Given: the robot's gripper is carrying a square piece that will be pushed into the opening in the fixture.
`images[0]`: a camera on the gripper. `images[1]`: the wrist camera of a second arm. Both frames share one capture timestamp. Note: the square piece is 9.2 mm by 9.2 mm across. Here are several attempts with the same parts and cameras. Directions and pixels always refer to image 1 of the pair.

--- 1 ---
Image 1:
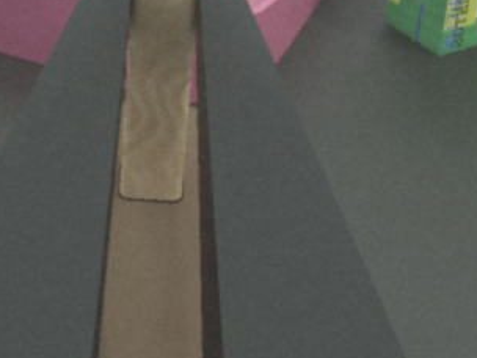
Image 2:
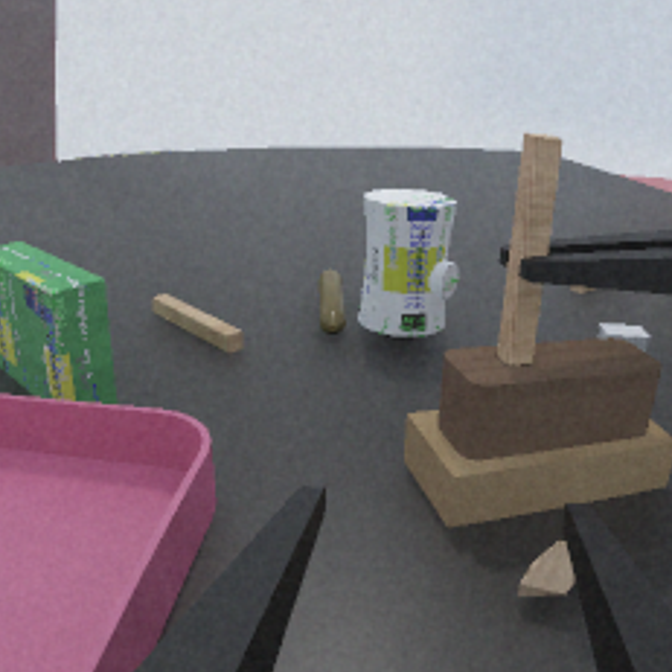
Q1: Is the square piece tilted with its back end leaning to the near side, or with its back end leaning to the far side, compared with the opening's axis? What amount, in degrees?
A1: 0°
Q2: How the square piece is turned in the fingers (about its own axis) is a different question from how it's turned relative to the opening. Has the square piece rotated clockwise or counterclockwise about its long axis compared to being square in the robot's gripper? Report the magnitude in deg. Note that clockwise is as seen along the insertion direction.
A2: 0°
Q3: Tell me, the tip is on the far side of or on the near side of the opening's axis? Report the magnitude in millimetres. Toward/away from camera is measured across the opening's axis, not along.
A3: 0.0 mm

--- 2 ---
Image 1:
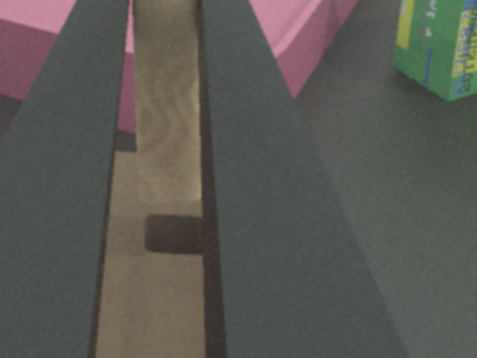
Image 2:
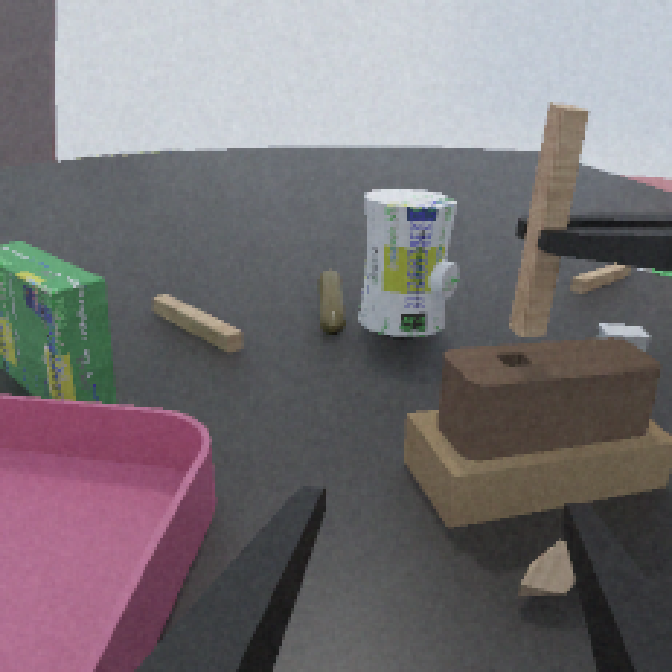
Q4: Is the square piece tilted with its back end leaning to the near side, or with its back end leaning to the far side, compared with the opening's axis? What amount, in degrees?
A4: 0°
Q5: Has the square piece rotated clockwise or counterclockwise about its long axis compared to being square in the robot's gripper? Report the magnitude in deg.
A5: 0°
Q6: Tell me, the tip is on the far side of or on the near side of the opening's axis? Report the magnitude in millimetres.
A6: near side, 2.4 mm

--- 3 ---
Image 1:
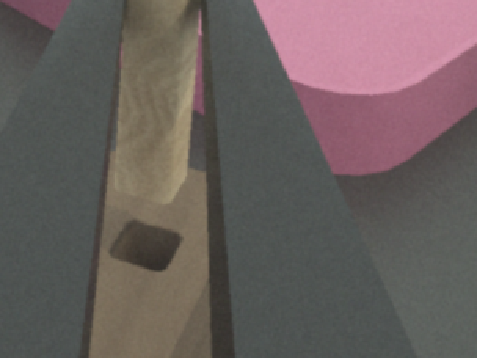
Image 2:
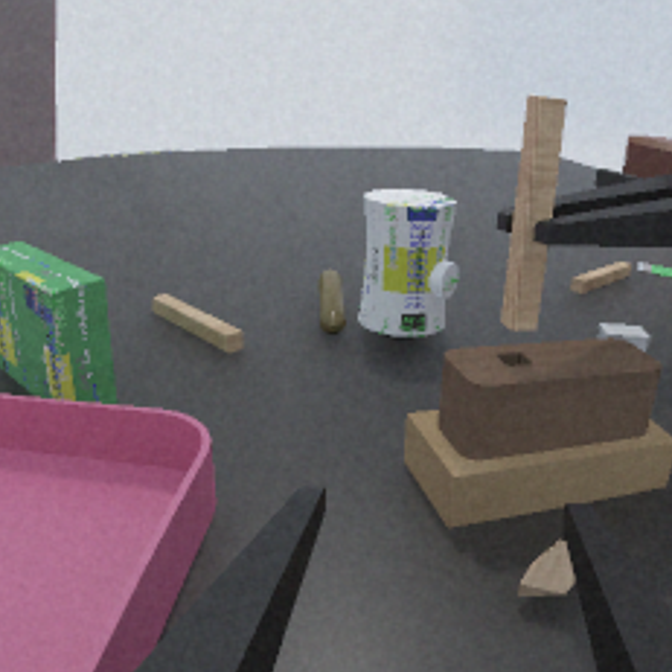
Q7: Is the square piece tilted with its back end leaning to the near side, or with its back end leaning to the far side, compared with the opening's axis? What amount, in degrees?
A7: 0°
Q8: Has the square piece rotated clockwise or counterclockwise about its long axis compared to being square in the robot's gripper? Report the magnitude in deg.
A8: clockwise, 20°
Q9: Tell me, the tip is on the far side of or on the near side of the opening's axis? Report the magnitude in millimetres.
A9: far side, 0.1 mm

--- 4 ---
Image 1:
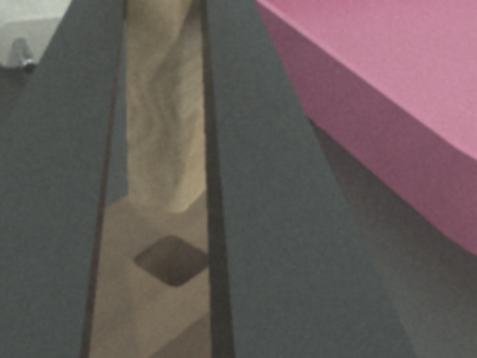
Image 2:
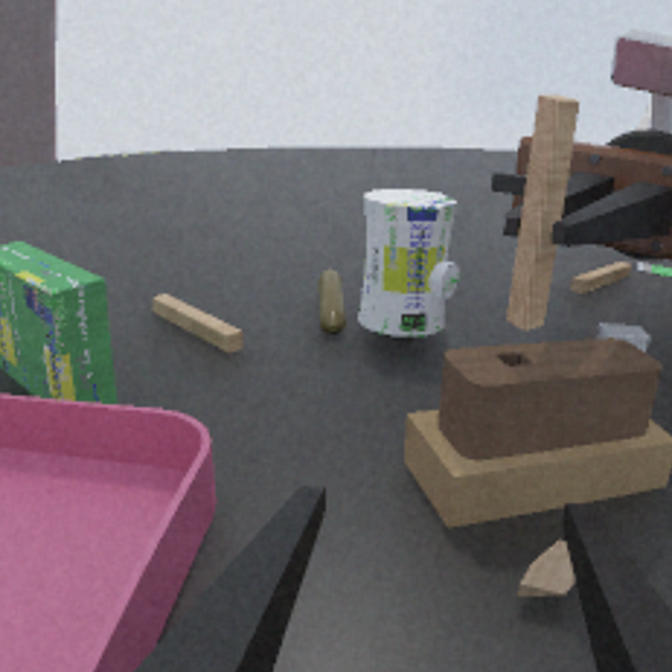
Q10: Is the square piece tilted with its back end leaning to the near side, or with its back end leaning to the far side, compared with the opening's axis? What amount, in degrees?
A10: far side, 5°
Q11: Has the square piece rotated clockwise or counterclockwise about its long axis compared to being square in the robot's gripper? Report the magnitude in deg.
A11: clockwise, 27°
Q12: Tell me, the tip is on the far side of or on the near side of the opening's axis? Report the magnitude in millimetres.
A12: near side, 1.7 mm

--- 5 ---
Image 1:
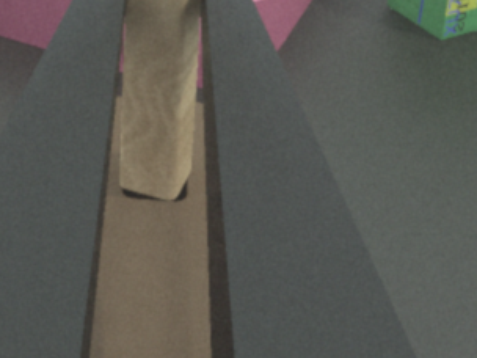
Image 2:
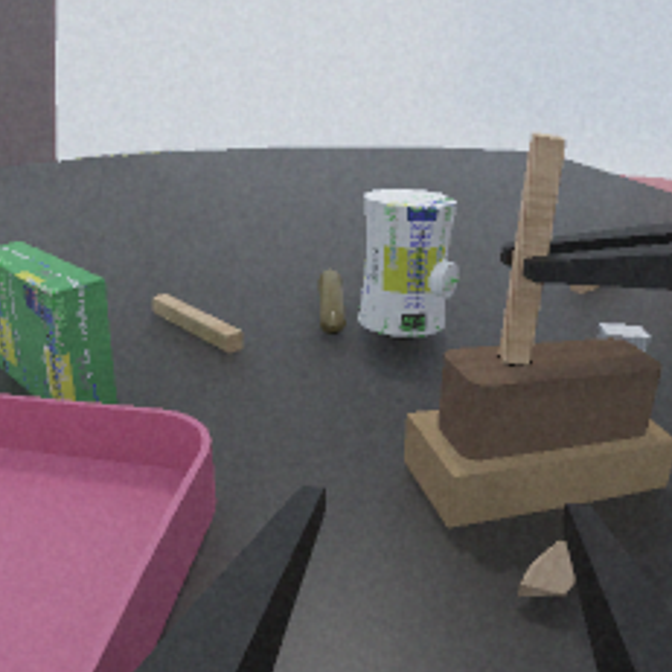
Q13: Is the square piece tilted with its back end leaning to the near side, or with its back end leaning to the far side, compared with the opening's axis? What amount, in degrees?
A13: near side, 1°
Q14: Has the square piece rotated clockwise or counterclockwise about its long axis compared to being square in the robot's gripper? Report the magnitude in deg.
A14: clockwise, 19°
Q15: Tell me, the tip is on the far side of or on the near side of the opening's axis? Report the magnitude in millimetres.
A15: far side, 0.1 mm

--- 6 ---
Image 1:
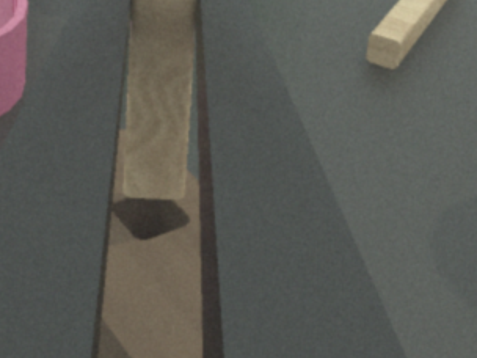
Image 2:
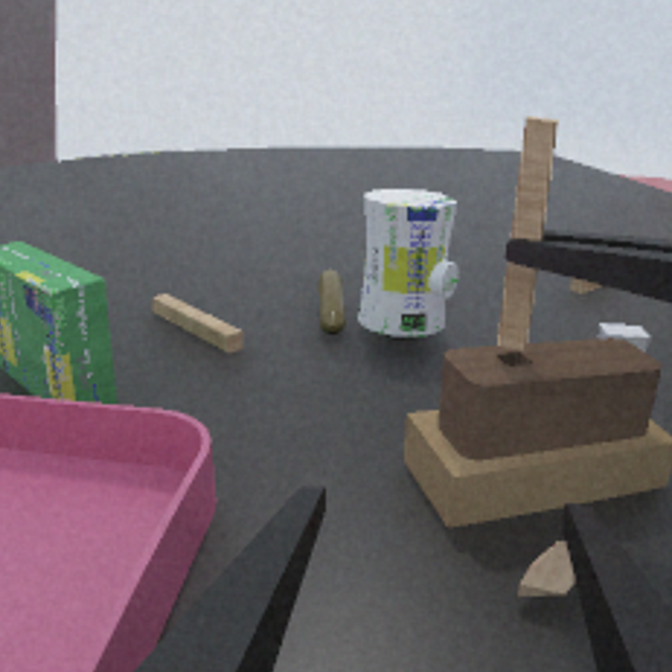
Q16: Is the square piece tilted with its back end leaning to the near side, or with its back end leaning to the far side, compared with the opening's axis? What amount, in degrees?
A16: 0°
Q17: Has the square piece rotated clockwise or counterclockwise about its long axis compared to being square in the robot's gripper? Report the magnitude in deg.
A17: 0°
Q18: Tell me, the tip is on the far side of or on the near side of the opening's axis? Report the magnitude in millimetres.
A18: far side, 1.3 mm
